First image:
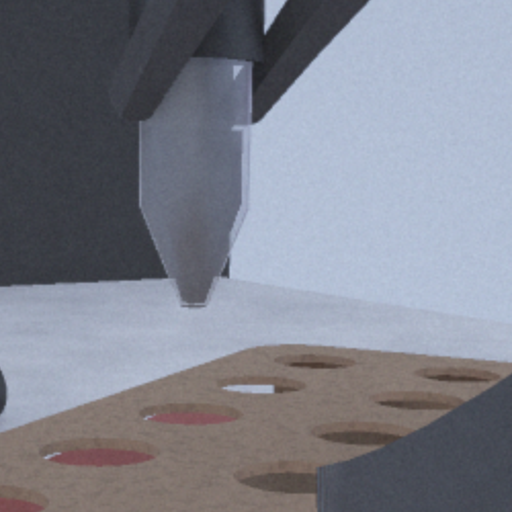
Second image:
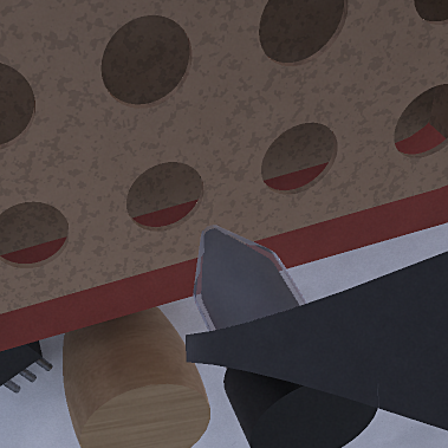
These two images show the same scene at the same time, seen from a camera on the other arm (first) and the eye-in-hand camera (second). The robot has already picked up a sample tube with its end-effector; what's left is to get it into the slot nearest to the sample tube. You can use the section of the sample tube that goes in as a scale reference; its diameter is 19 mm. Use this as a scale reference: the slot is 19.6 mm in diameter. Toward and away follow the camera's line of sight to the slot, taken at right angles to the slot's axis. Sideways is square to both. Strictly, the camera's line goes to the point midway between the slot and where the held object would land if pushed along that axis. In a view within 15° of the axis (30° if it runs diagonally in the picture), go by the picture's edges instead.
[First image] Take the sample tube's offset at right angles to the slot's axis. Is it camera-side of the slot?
Yes.

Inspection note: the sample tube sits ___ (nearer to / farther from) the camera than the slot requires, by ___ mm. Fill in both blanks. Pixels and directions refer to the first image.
Nearer to, 5.6 mm
